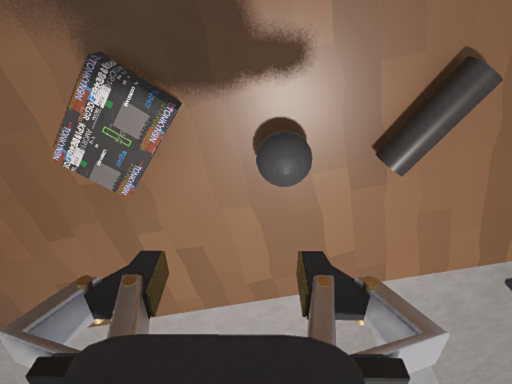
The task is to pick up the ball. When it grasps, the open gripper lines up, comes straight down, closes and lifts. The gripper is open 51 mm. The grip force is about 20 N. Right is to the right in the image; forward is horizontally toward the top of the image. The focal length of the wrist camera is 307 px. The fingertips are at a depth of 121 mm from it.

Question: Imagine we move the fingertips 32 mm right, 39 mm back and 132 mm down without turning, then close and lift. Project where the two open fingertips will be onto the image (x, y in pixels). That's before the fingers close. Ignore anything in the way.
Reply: [252, 184] and [314, 184]

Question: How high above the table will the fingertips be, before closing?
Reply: 34 mm

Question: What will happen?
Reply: It slips out of the fingers as they lift.

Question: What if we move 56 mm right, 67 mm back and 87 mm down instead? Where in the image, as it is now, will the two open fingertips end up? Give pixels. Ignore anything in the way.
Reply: [284, 246] and [352, 246]

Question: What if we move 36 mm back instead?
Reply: [179, 321] and [291, 321]

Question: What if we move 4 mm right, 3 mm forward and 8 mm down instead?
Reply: [180, 244] and [304, 244]

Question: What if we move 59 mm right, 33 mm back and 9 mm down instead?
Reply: [307, 301] and [415, 301]
